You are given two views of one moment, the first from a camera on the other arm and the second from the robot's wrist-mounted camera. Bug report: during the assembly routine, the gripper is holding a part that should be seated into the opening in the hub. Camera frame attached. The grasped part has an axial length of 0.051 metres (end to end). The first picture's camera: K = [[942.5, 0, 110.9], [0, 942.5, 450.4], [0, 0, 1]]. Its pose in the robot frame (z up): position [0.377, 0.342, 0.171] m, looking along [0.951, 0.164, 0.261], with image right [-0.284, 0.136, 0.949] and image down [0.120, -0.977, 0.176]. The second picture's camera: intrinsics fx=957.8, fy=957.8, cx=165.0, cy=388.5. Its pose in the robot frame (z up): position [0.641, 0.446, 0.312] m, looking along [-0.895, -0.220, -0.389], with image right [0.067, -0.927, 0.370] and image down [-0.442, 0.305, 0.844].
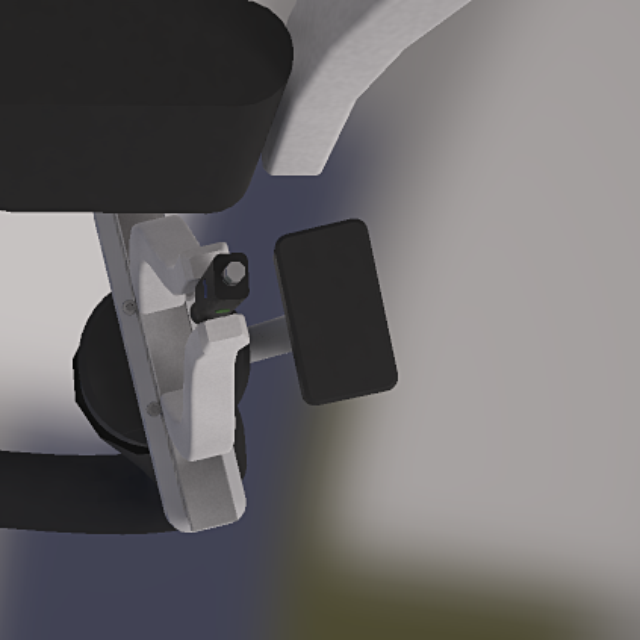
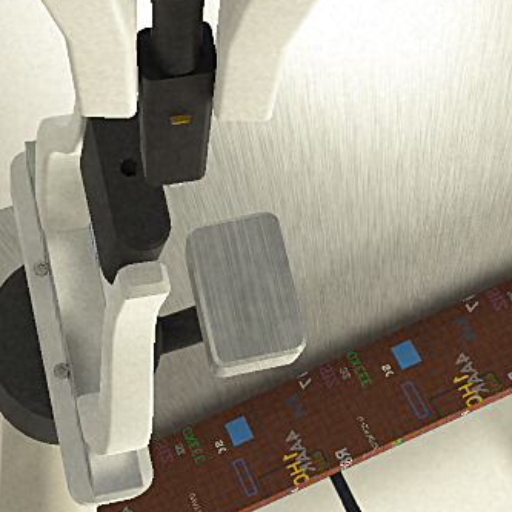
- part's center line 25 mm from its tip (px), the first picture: (217, 294)
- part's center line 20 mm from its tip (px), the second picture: (174, 115)
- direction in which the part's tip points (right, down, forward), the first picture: [0.02, 0.00, -1.00]
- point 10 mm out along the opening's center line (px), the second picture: (135, 145)
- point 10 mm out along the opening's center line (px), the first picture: (111, 202)
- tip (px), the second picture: (172, 176)
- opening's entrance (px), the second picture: (129, 167)
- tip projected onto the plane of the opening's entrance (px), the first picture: (291, 137)

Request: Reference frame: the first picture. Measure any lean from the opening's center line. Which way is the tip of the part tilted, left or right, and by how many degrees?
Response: Right, 2 degrees

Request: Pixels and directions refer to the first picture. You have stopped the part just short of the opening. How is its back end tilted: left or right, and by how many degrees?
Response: Left, 2°
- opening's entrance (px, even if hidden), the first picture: (112, 169)

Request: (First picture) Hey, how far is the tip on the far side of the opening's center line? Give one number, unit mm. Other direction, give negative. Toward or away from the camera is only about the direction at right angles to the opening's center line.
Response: 9.9

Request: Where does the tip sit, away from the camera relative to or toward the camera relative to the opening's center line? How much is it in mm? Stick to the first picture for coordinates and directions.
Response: 9.9 mm away

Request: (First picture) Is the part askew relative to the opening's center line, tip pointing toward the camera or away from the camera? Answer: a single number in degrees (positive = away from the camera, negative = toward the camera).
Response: -9
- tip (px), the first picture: (235, 270)
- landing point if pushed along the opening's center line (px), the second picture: (130, 279)
